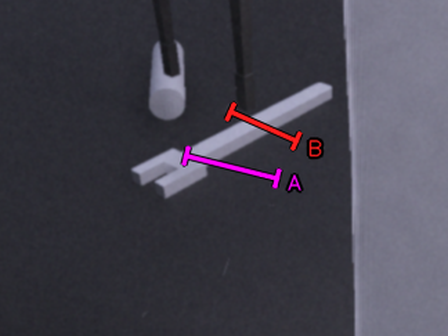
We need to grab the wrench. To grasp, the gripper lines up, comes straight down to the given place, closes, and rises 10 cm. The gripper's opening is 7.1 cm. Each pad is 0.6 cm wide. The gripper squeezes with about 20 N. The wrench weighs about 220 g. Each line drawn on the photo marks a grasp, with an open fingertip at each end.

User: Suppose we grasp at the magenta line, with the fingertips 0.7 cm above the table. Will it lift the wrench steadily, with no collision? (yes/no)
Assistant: no
